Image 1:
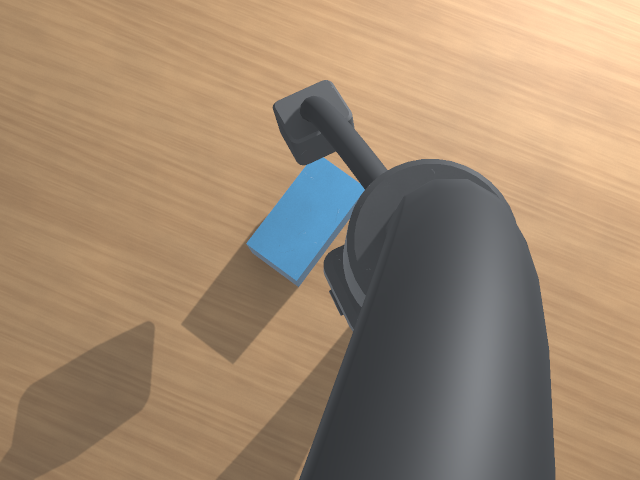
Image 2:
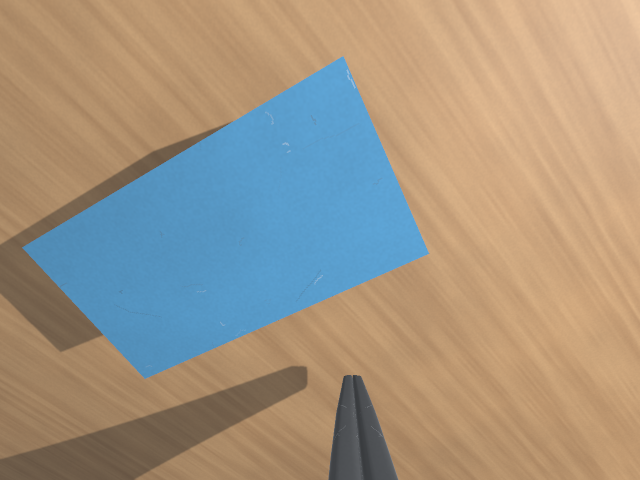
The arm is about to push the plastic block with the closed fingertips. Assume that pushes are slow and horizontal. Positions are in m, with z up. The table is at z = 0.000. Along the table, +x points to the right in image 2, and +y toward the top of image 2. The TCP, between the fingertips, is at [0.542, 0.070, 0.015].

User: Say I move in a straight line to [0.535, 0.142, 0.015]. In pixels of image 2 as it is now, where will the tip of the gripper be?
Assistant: [336, 186]

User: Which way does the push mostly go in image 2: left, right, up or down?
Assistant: up

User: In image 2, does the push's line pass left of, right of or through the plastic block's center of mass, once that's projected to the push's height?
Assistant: Right of it

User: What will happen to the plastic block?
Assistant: It slides, and turns counterclockwise by about 30° (seen from above).
